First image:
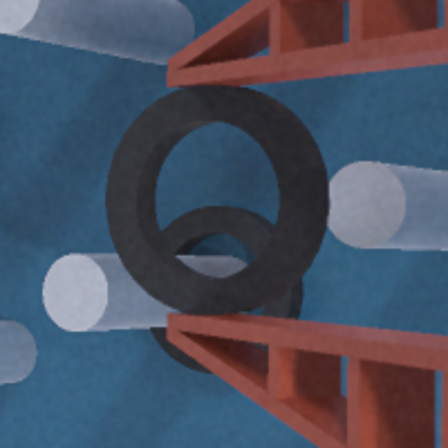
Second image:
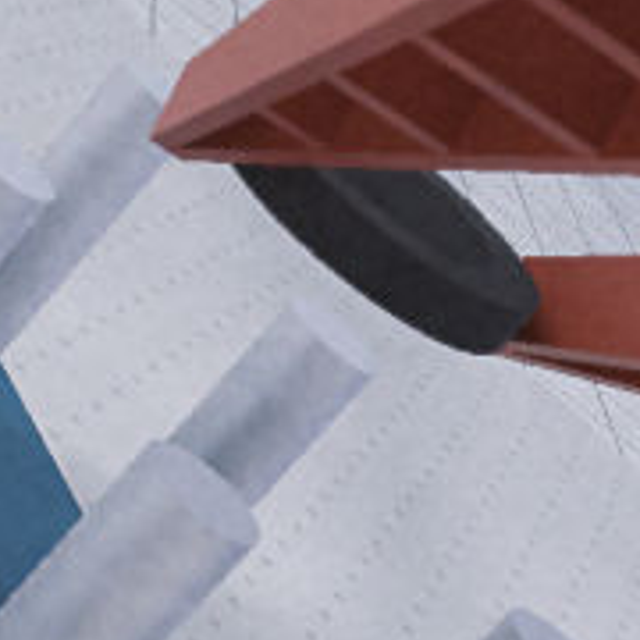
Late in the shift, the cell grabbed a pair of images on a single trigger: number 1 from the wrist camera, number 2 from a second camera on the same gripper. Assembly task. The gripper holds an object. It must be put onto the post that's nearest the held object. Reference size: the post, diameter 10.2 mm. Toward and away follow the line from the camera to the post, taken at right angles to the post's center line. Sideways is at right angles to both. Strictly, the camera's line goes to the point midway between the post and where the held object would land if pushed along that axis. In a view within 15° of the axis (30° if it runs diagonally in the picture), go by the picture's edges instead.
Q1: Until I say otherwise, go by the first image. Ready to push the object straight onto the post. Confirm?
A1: Not yet. Move the object 8.2 mm towards the camera. Then slide it straight on.
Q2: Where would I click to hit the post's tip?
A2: [363, 204]
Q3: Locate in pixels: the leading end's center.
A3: [223, 200]
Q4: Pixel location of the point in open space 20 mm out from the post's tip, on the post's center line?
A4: [288, 198]
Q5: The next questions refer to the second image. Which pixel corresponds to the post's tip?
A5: [203, 491]
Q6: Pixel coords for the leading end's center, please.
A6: [357, 233]
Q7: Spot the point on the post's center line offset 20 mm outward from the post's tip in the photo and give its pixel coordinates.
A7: [394, 281]
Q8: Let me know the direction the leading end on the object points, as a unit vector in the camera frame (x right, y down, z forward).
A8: [-0.58, 0.74, 0.34]
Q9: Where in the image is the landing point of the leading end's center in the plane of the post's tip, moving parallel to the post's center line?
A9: [181, 430]
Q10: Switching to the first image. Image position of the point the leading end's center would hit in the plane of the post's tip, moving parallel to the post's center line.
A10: [299, 205]
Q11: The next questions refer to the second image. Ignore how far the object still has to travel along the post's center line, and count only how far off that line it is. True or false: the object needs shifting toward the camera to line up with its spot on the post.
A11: True
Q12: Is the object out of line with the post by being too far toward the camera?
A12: No
